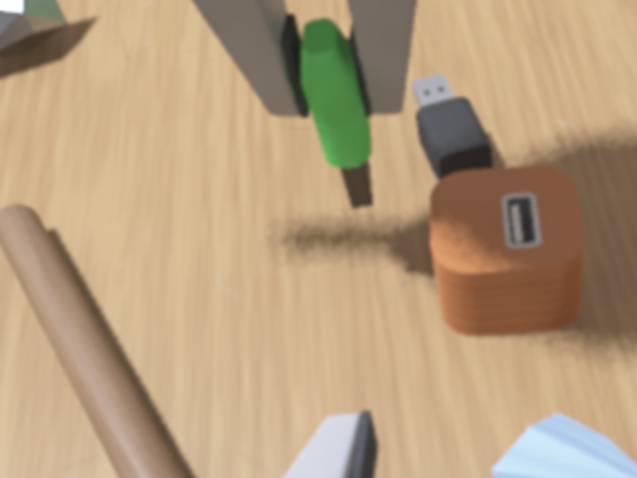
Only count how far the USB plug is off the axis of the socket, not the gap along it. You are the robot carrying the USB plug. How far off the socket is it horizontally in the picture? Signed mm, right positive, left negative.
-30 mm

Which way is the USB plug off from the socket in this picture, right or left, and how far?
Left, 30 mm

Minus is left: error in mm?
-30 mm

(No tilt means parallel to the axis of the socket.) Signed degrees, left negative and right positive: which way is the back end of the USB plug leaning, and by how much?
-2°

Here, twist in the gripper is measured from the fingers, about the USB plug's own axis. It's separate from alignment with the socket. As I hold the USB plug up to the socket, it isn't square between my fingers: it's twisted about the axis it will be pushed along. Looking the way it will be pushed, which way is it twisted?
Counterclockwise

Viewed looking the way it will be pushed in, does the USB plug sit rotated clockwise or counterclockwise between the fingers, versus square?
counterclockwise

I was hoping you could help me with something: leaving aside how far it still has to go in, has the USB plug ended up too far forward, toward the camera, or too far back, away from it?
back

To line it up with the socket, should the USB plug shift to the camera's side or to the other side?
the camera's side

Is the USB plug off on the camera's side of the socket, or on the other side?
the other side
